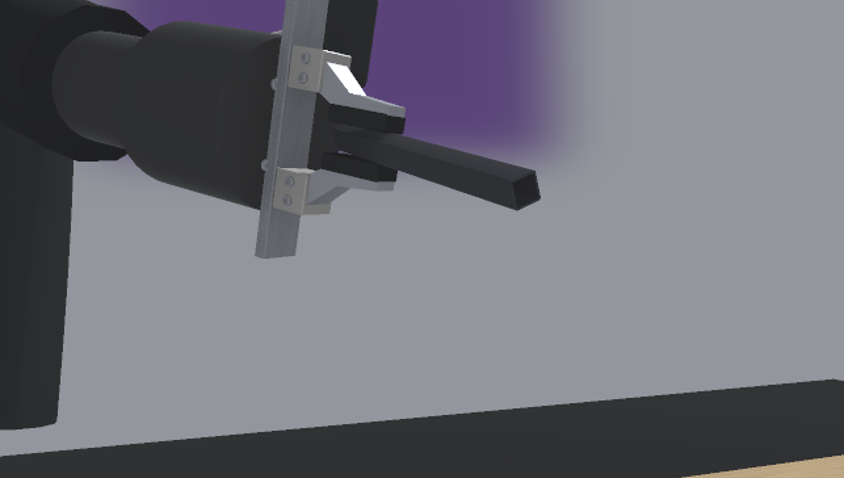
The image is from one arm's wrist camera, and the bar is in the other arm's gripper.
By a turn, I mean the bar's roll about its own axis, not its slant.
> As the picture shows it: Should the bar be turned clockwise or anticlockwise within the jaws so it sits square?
clockwise
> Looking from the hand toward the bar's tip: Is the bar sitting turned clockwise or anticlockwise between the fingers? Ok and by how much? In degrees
clockwise, 26.9°
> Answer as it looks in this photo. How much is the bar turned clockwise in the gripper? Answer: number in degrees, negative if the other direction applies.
-26.9
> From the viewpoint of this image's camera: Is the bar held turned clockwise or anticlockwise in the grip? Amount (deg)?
anticlockwise, 26.9°
